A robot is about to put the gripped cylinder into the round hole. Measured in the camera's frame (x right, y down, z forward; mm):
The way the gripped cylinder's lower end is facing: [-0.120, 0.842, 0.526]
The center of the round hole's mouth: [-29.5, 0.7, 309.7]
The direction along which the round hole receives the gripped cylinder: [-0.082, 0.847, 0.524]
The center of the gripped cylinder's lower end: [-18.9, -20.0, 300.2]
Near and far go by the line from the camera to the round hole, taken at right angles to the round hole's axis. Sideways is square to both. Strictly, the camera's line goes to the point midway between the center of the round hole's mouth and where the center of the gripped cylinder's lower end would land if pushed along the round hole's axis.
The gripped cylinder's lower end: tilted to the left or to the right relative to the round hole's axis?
Left
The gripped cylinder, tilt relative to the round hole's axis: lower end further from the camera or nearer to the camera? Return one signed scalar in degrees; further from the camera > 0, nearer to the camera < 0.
0
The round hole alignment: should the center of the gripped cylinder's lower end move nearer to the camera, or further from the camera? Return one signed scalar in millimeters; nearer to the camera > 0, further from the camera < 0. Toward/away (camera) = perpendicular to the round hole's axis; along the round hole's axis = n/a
2.4
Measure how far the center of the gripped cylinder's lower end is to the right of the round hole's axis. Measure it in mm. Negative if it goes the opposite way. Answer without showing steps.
8.9
